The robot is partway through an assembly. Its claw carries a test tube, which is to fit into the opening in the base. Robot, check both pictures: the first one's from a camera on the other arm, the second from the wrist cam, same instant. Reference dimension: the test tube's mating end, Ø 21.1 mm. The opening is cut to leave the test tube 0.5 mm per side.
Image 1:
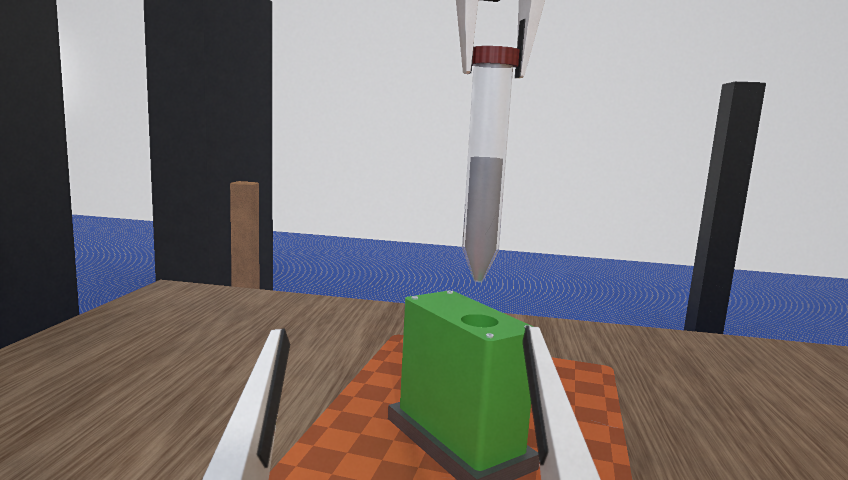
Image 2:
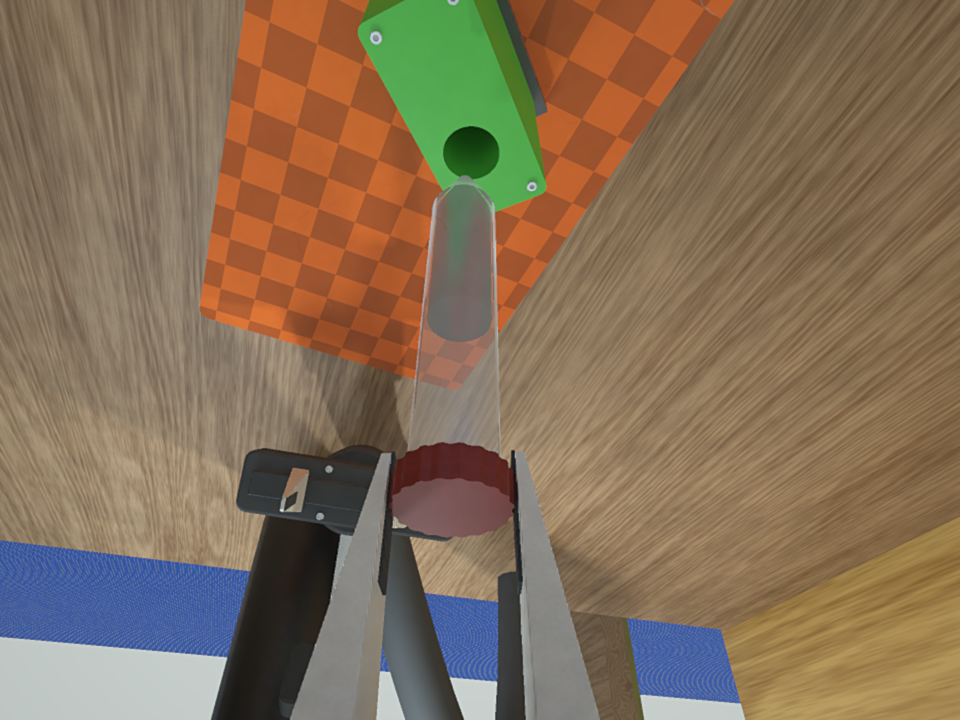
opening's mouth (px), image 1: x=479, y=320
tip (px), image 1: x=478, y=281
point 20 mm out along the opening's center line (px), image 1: x=482, y=287
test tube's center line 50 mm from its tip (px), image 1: x=484, y=195
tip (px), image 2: x=464, y=182
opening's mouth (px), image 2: x=471, y=153
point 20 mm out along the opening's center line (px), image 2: x=470, y=181
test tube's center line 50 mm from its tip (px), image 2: x=461, y=271
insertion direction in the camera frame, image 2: [0.00, -0.74, 0.67]
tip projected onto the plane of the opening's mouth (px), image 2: x=465, y=149
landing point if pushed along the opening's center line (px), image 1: x=475, y=319
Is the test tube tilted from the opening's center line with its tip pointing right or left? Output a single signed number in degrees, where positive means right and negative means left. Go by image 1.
0.4
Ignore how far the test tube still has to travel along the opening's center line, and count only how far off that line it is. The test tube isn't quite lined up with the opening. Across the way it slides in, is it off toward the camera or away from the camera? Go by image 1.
away
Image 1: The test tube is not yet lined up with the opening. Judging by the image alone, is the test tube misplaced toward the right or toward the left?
Toward the left
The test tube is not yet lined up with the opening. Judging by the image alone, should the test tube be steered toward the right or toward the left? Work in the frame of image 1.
Toward the right
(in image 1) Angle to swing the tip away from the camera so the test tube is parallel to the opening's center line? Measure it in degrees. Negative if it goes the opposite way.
-0.5
